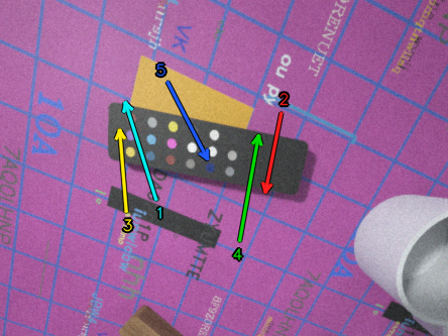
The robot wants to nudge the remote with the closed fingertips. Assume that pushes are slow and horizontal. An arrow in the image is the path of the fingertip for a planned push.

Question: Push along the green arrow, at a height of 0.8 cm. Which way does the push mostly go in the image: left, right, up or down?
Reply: up

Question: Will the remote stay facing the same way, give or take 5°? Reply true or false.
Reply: false
